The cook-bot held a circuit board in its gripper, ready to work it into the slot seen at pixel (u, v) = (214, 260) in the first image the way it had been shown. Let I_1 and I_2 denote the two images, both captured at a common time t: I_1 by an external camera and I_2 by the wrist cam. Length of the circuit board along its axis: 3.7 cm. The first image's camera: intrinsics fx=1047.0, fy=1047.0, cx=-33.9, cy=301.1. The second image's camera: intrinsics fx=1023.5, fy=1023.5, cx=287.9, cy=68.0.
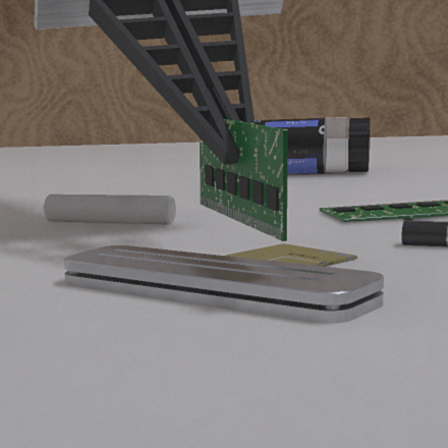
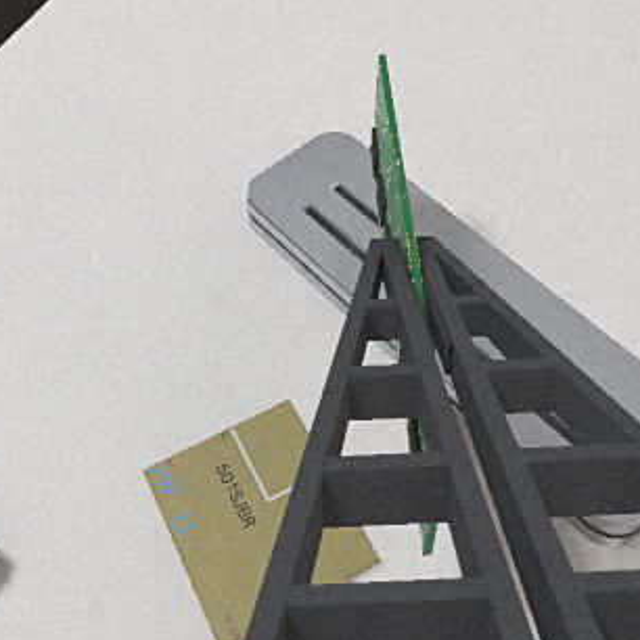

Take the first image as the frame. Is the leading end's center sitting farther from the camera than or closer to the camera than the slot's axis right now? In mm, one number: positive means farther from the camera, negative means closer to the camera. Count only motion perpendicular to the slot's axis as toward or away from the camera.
+13

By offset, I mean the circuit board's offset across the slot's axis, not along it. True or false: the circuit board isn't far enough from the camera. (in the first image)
False

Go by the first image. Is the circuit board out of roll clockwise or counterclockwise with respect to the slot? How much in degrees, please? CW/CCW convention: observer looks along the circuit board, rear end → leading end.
39.0° clockwise

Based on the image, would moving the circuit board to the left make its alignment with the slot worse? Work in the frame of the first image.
No

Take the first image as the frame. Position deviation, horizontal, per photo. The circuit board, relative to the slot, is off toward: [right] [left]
Right
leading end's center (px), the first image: (238, 220)
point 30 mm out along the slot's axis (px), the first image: (213, 180)
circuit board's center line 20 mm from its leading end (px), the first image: (238, 168)
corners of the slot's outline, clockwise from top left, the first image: (118, 250), (121, 249), (327, 272), (325, 273)
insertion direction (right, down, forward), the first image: [0.06, 0.97, 0.23]
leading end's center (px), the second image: (396, 331)
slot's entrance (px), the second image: (443, 324)
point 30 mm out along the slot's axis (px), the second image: (456, 243)
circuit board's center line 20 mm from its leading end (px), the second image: (402, 275)
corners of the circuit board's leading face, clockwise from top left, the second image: (372, 174), (378, 174), (429, 542), (420, 543)
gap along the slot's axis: 13 mm
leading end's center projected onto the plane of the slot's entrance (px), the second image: (393, 363)
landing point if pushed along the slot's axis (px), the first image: (238, 253)

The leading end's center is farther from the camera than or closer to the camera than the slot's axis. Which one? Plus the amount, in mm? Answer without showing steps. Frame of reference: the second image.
12 mm closer

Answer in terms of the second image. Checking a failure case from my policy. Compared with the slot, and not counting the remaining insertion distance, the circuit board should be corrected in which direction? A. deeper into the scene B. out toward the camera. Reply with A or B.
A
